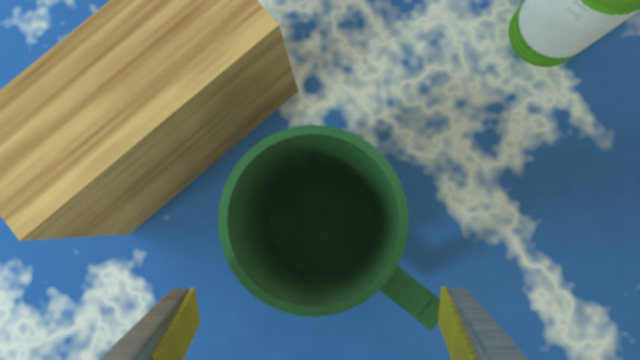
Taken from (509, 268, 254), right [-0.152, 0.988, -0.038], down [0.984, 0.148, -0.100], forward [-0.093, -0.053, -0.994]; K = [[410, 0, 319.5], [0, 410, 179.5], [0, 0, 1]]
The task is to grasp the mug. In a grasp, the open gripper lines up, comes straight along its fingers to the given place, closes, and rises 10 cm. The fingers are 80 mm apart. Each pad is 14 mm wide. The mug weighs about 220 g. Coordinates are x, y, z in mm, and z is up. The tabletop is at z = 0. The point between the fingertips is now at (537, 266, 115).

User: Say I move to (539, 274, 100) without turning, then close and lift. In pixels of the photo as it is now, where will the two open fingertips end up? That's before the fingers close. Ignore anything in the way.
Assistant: (230, 306) and (450, 305)

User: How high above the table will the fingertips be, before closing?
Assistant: 100 mm

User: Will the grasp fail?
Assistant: Yes.
